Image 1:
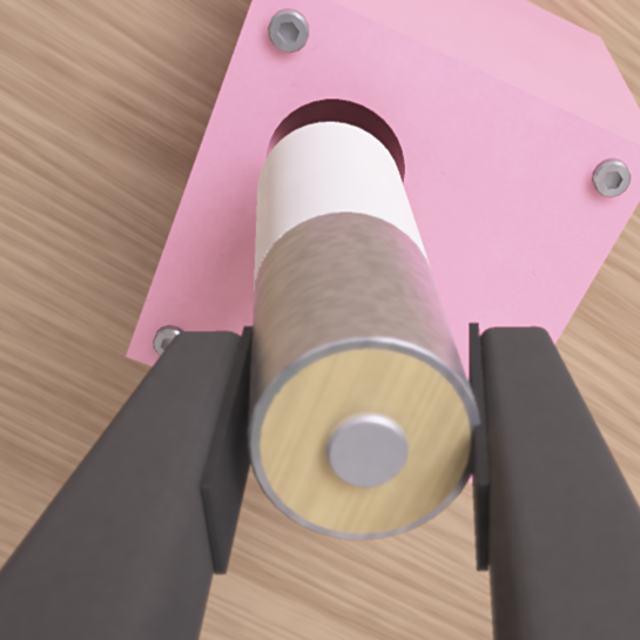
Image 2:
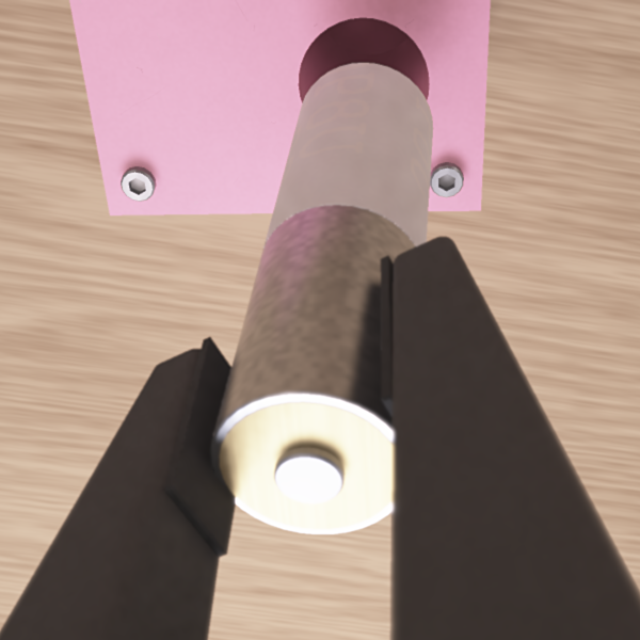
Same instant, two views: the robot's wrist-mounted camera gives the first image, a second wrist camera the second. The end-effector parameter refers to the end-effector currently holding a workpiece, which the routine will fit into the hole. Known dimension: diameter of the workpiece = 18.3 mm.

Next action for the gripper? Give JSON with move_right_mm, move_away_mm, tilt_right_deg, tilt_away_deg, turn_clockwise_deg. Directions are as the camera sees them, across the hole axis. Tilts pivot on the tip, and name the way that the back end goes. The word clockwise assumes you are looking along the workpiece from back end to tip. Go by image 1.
{"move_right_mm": 0.2, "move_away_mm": 1.3, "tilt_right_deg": -5, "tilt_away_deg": 5, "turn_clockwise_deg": 0}
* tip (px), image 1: (330, 193)
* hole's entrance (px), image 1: (335, 168)
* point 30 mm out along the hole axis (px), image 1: (322, 261)
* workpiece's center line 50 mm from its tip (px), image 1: (354, 363)
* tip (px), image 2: (366, 126)
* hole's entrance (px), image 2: (363, 85)
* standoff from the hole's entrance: 12.8 mm
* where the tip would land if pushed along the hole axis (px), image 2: (367, 93)
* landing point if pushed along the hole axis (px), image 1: (335, 158)

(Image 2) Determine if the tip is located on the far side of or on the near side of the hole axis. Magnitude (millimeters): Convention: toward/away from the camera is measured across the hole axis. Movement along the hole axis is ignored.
far side, 1.2 mm
